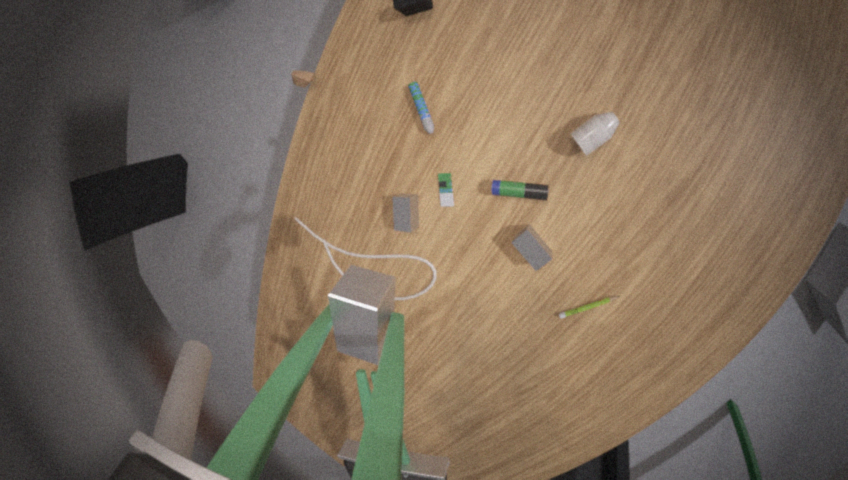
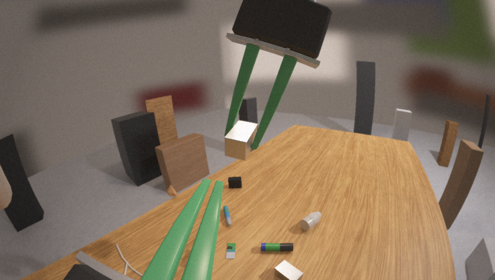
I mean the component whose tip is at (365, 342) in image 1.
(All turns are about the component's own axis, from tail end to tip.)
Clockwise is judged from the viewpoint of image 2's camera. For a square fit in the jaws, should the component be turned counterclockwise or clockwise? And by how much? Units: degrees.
12° clockwise
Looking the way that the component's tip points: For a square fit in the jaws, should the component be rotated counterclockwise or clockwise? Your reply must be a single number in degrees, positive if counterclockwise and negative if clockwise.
12
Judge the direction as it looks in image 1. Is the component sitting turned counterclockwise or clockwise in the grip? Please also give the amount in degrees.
12° clockwise
